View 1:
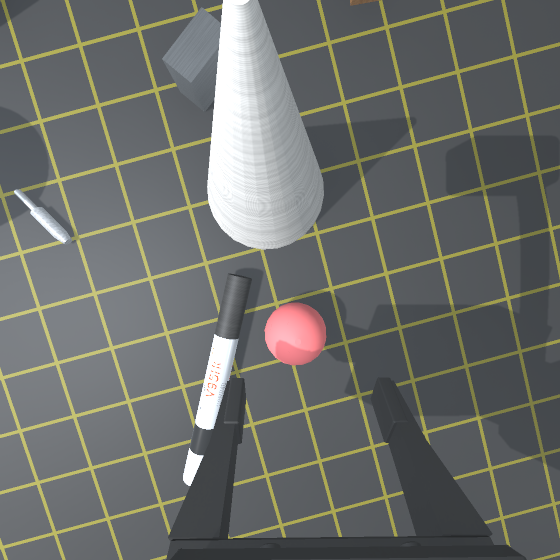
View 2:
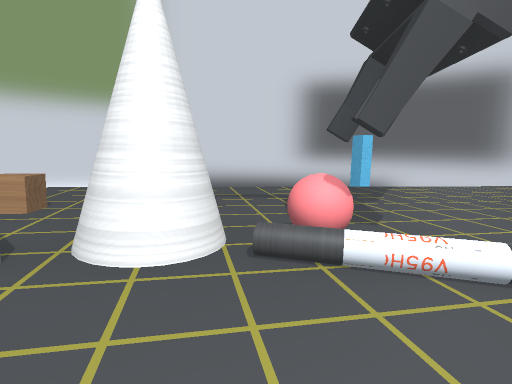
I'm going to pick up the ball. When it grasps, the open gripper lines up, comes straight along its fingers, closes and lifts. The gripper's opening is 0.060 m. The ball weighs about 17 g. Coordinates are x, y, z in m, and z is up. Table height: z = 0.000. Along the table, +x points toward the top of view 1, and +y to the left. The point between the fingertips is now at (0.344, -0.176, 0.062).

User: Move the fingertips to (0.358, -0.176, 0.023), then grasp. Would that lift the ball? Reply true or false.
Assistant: true
